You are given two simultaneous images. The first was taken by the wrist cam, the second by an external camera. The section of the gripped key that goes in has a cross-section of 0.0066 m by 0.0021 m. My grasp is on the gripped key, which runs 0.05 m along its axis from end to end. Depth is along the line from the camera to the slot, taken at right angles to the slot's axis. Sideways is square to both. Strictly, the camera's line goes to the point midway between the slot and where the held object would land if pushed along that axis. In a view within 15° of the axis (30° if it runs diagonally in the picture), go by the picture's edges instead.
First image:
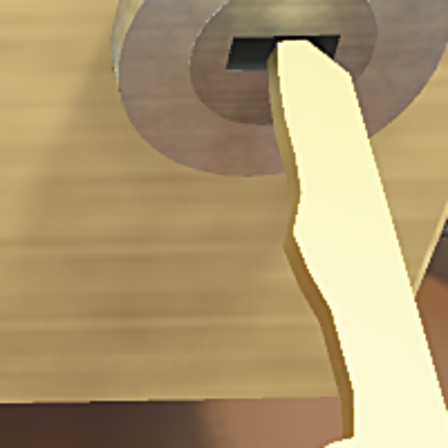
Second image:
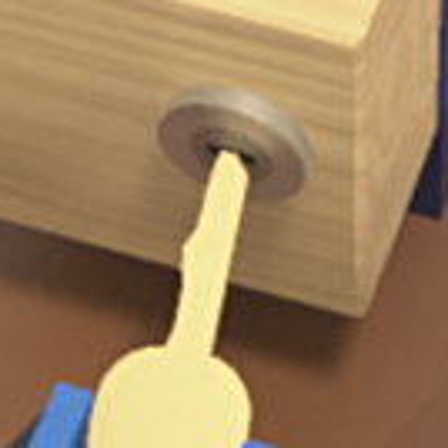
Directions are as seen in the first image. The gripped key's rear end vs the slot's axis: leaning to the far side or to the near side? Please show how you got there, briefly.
If it were straight, the gripped key would be seen about 40° from end-on
It's seen about 60° from end-on
Its rear end leans 60 - 40 = 20° to the far side, so its tip points to the near side
Answer: far side

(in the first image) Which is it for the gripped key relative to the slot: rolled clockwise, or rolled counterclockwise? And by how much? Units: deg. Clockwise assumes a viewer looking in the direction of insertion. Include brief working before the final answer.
Across its tip, its midline runs from (272, 51) to (300, 49)
Matched to the slot, that would run from (272, 51) to (300, 48)
So it's rolled about 2° clockwise
Answer: 2° clockwise

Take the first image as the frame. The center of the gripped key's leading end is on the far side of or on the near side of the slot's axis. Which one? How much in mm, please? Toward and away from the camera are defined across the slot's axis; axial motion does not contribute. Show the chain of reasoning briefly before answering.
The first image: tip at (286, 50), slot at (282, 52)
The second image: tip at (229, 155), slot at (230, 154)
Let g be the gap along the axis, d the offset away from the first image's camera, and s the offset to the right in the first image
s ≈ 0.3 mm
In the first image it looks -0.1 mm out along the axis: 0.65 g + 0.76 d = -0.1
In the second image it looks -0.2 mm across the axis (right is positive): 0.66 d + 0.75 s = -0.2
Solving: g = 0.6 mm, d = -0.6 mm
Answer: 0.6 mm to the near side

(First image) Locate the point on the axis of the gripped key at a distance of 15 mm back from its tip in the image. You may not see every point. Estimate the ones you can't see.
(339, 244)

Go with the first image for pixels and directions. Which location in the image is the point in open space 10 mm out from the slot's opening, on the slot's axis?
(313, 147)

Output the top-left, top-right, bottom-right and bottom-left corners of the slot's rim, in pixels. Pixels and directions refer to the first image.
(232, 36), (340, 34), (330, 68), (224, 71)

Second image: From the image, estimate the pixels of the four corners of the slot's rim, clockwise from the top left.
(206, 142), (254, 155), (255, 166), (207, 153)

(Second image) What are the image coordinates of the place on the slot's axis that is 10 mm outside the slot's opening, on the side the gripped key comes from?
(206, 210)

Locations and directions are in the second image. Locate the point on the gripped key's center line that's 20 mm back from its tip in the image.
(199, 291)

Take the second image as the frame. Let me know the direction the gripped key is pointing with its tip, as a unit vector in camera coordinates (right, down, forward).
[0.19, -0.93, 0.33]

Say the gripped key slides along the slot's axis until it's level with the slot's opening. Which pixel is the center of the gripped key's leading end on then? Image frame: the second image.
(230, 151)

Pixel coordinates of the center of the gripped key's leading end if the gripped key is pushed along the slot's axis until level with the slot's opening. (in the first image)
(284, 44)
